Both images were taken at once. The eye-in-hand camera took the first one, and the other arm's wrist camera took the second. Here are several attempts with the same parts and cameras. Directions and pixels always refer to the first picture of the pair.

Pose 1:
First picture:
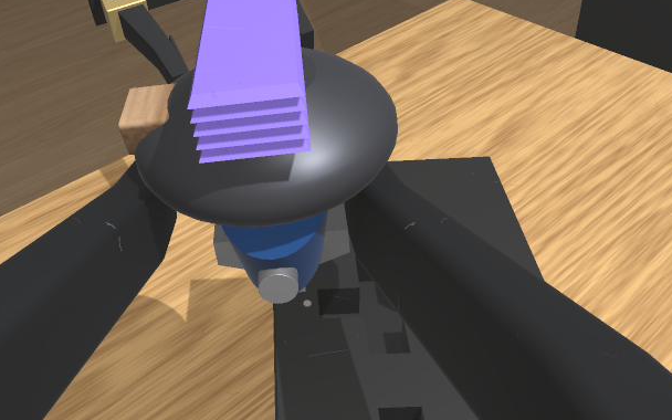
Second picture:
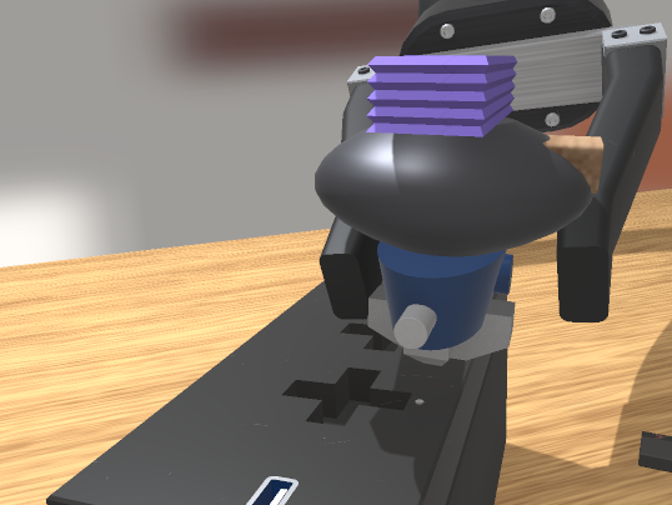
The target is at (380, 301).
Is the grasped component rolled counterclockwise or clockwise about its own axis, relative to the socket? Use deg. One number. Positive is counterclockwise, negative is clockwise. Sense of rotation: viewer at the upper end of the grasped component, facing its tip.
0.0

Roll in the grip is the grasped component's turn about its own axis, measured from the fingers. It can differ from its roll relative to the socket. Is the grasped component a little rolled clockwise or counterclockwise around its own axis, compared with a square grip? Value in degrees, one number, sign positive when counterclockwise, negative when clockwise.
-0.3

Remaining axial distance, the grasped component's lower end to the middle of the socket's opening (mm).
13.8 mm

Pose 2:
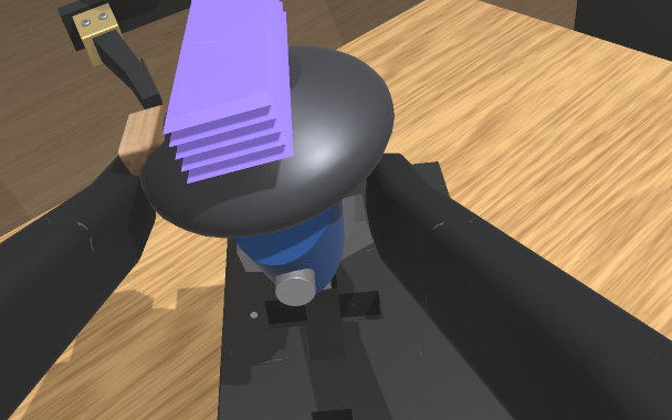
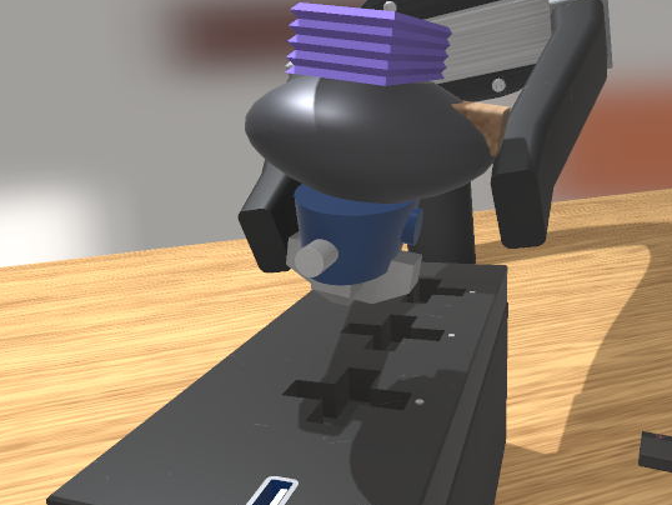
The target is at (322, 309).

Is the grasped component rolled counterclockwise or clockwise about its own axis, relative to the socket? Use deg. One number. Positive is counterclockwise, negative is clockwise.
0.0

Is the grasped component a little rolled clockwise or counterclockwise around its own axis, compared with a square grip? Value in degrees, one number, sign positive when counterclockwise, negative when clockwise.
-0.5

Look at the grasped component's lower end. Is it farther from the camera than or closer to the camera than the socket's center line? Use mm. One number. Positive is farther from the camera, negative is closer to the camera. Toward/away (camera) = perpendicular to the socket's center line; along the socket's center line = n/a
-5.2

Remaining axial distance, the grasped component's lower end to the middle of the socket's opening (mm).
24.3 mm

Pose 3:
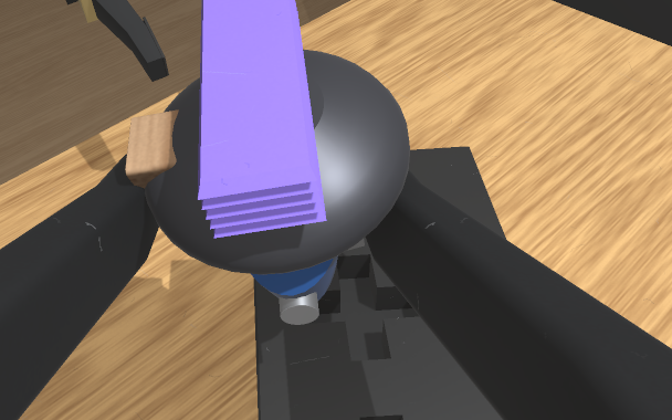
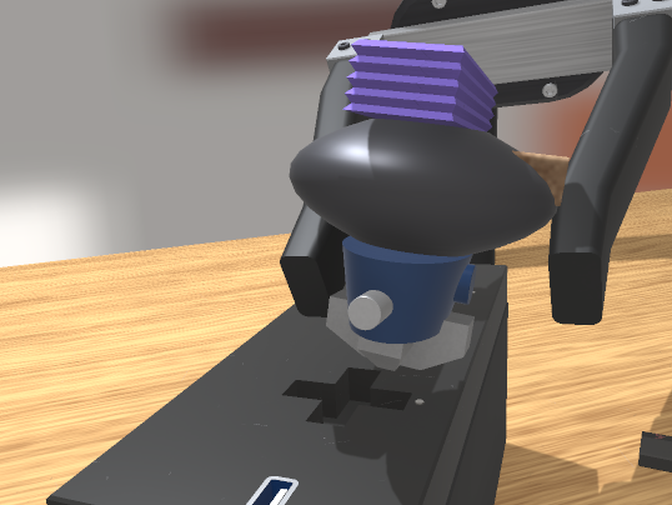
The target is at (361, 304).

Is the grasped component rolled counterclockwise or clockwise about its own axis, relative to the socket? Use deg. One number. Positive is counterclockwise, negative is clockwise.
-0.1

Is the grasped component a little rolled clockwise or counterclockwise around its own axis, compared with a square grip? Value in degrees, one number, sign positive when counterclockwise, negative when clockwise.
+2.7

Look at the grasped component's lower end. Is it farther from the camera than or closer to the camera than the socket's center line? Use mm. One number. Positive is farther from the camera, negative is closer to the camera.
+5.0

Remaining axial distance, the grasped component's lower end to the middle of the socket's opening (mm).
13.2 mm

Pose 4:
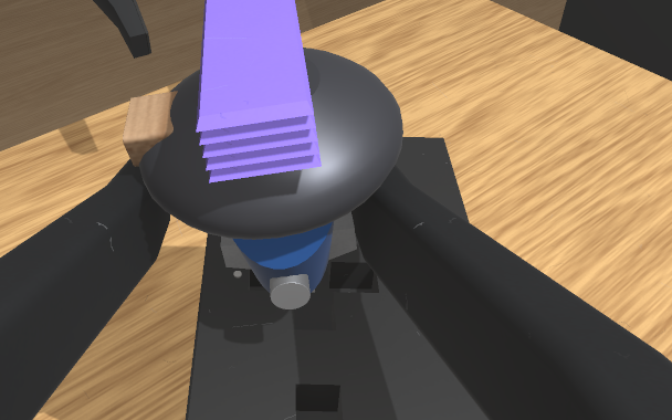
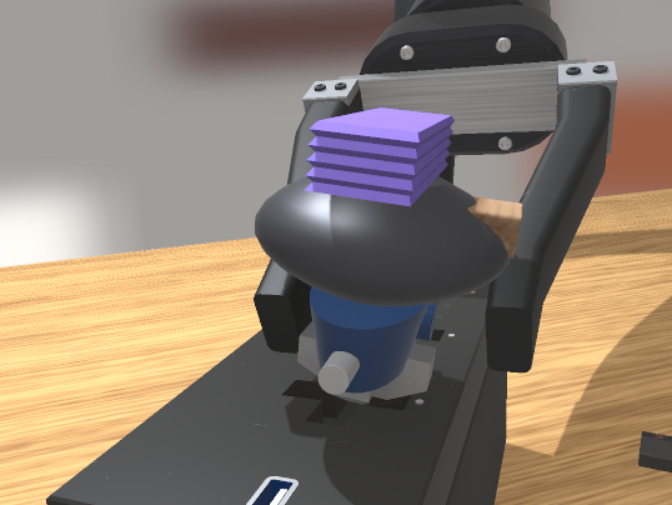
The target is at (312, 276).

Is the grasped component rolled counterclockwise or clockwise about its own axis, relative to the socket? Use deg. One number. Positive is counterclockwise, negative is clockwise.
+3.5

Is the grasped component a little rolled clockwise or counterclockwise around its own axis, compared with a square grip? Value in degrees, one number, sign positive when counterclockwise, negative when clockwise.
+2.0

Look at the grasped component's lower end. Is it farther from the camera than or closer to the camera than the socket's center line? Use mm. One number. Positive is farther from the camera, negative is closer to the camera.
+2.0

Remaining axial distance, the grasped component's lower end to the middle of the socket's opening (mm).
2.8 mm

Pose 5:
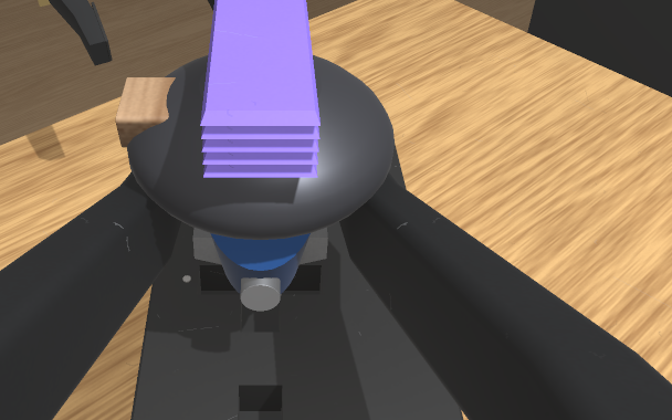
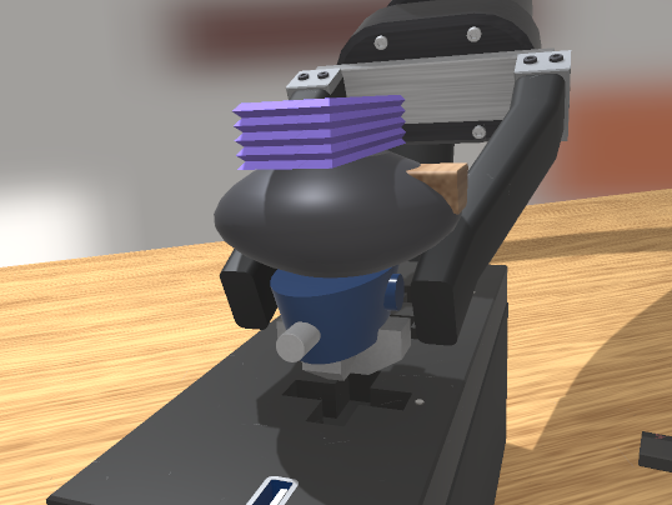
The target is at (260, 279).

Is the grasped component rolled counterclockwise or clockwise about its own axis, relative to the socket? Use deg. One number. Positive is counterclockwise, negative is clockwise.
0.0

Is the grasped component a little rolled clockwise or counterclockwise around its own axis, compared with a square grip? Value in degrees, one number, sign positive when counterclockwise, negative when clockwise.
0.0

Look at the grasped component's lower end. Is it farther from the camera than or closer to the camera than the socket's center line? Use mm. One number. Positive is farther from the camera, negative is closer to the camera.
0.0

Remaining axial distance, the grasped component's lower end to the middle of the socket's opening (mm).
6.8 mm
